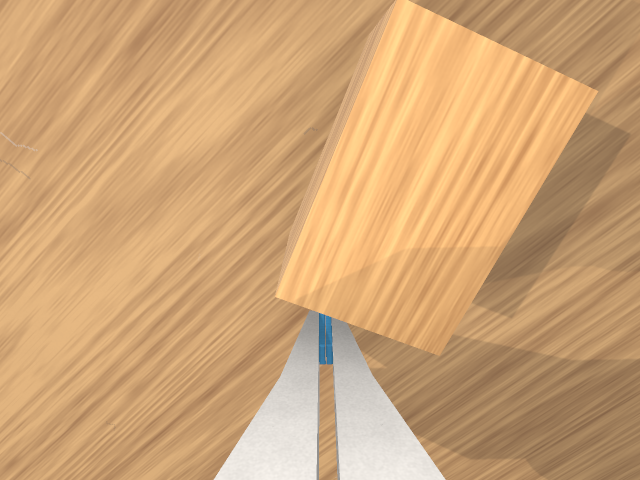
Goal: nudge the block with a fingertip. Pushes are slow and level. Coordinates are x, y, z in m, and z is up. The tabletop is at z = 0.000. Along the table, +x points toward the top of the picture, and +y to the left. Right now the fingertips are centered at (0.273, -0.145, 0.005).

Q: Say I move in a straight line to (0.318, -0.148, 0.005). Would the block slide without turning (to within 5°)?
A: No

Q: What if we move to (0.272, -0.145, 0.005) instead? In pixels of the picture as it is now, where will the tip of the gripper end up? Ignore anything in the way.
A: (325, 319)

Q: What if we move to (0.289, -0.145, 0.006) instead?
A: (325, 281)
